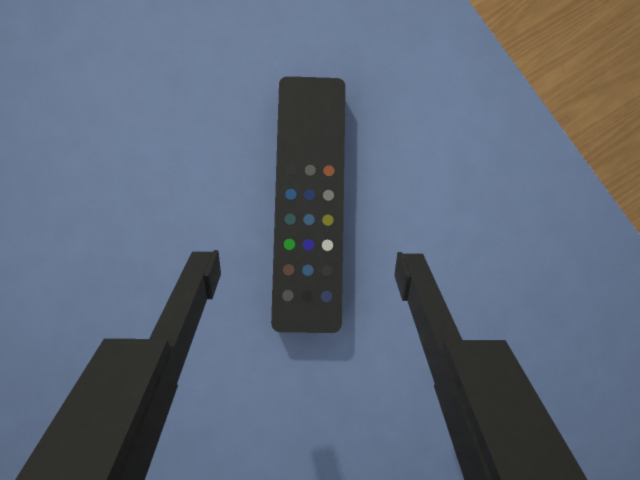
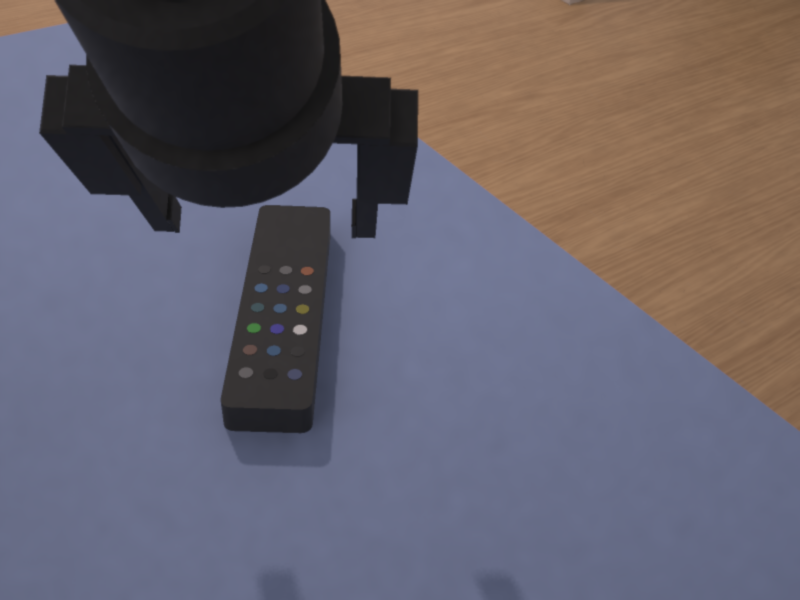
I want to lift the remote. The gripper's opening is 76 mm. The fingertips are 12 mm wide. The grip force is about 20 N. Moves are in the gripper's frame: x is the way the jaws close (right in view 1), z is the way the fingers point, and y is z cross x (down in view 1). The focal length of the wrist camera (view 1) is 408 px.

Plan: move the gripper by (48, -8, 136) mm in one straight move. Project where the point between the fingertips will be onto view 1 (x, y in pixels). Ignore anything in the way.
(375, 151)

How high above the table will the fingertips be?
-10 mm

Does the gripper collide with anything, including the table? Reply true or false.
true
